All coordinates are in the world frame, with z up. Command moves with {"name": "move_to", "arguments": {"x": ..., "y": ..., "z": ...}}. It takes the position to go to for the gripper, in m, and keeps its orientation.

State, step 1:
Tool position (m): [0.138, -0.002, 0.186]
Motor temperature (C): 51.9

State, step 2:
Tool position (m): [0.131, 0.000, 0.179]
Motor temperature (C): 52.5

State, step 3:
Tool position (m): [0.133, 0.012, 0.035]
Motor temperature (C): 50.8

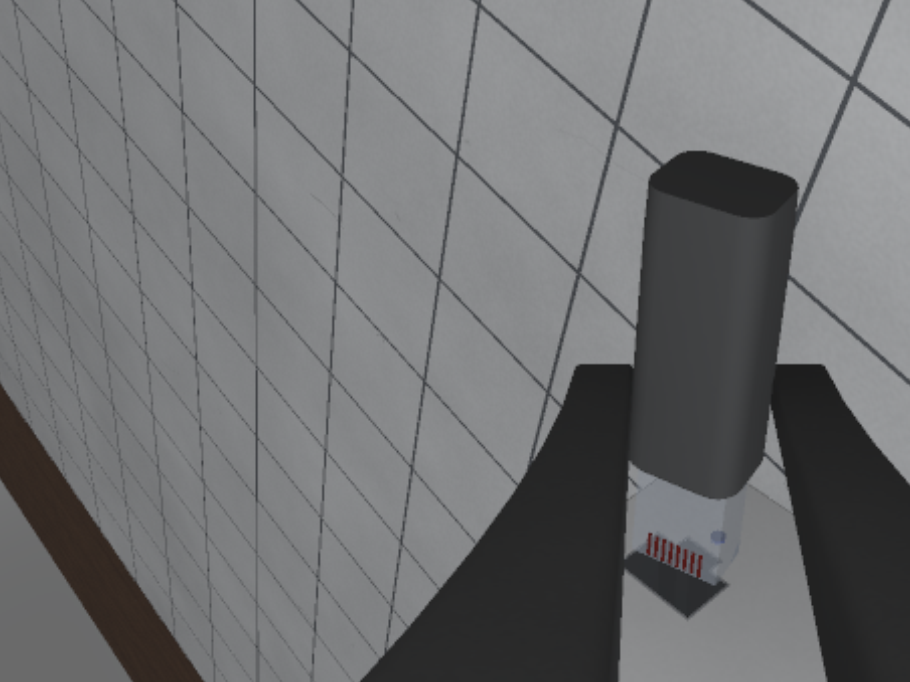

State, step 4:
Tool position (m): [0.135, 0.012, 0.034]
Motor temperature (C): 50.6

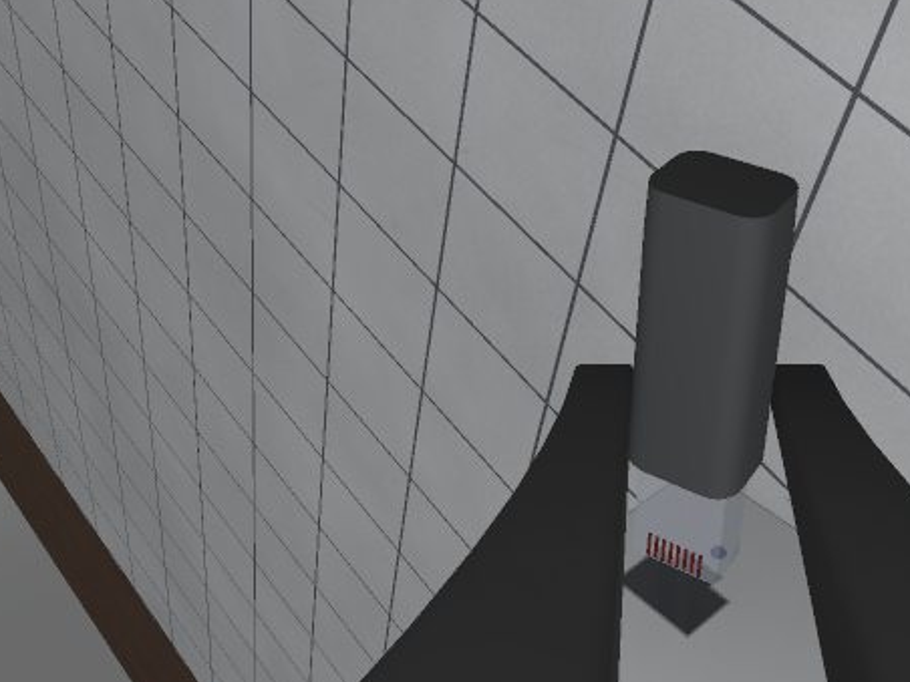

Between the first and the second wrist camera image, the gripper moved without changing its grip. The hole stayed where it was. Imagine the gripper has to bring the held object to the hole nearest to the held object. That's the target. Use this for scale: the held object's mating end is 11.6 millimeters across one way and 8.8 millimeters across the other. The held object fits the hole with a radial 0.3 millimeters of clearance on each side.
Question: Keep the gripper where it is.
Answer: {"name": "move_to", "arguments": {"x": 0.135, "y": 0.012, "z": 0.034}}
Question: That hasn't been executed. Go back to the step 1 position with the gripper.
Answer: {"name": "move_to", "arguments": {"x": 0.138, "y": -0.002, "z": 0.186}}
